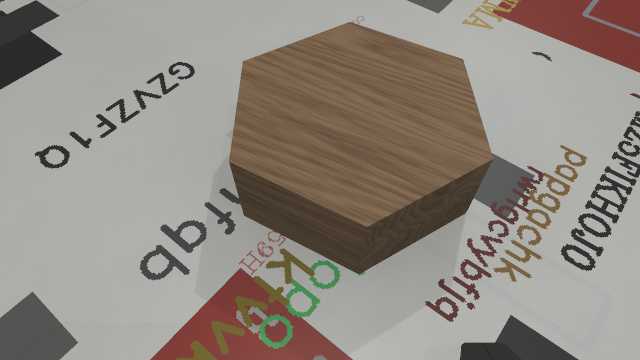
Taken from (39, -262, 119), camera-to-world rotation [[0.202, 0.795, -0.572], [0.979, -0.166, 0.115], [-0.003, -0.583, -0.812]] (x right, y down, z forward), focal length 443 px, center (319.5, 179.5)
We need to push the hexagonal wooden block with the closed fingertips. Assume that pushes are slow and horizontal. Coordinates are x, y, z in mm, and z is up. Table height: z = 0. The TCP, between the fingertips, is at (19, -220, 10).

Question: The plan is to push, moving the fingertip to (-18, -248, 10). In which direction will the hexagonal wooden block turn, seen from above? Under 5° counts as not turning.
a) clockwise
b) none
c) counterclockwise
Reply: a

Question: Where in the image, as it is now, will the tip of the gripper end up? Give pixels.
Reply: (330, 236)

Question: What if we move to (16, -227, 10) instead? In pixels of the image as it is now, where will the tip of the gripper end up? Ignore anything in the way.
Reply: (446, 343)

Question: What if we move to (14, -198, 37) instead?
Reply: (609, 265)

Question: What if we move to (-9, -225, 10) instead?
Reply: (420, 249)

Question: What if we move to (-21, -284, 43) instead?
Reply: (163, 178)

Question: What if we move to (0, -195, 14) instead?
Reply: (544, 252)
